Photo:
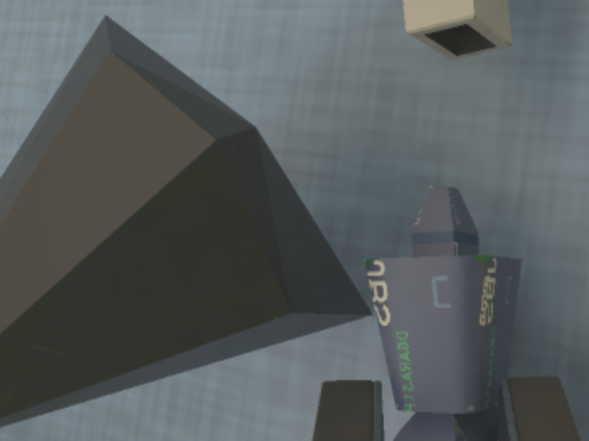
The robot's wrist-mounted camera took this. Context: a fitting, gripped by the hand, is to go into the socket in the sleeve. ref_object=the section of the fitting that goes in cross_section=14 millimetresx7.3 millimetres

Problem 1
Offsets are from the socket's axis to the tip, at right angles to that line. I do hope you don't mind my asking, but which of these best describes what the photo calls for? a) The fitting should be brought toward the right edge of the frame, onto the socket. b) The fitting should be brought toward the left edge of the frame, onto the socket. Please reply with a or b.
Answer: a
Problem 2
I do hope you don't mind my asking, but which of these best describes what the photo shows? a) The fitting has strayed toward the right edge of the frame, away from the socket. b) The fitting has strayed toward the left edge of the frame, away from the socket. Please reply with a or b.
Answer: b
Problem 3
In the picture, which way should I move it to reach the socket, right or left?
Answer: right
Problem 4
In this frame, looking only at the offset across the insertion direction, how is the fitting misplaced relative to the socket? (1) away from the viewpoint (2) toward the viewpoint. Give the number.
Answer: 1
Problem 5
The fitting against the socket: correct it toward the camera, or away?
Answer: toward the camera
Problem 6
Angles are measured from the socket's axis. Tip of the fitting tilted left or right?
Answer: Right
